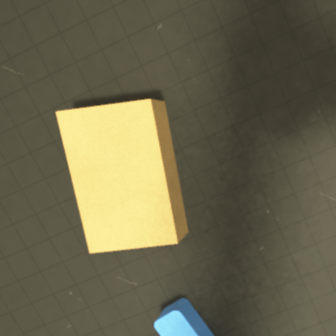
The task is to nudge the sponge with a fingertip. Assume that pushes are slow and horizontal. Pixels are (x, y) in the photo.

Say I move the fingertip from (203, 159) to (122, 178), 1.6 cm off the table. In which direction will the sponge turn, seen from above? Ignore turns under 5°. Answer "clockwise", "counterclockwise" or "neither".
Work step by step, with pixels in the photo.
In the photo, it goes mostly left.
The center of mass is at (127, 176).
The push's line passes through the center of mass.
Pushing left, through the center of mass, slides it with almost no turn.
Answer: neither
